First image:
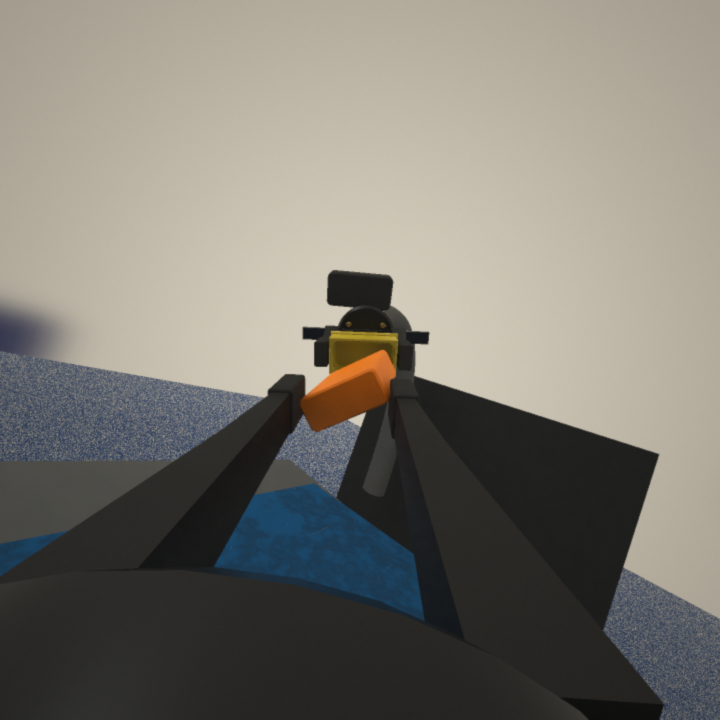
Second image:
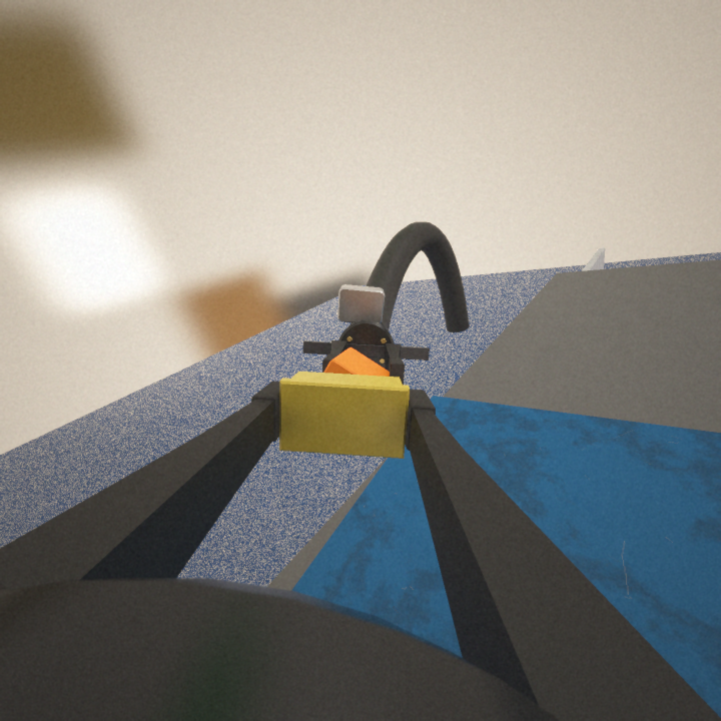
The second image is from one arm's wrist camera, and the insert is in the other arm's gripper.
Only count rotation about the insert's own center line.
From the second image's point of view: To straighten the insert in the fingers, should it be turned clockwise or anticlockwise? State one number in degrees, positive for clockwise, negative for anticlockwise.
-28
